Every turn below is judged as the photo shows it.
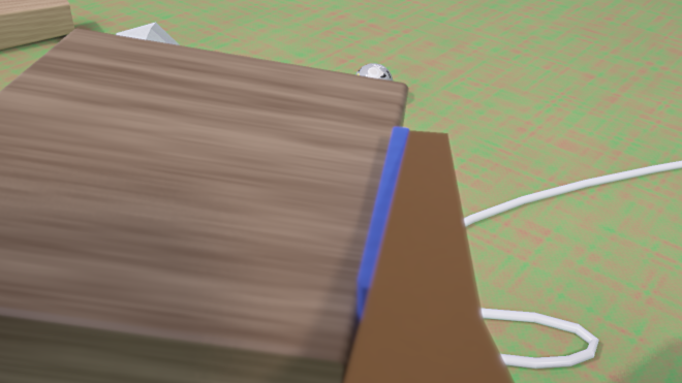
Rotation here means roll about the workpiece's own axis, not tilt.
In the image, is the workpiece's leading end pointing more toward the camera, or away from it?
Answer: Away
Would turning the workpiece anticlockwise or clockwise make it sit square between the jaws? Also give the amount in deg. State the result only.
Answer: Anticlockwise, 6°
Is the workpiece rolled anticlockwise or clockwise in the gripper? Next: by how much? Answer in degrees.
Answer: Clockwise, 6°
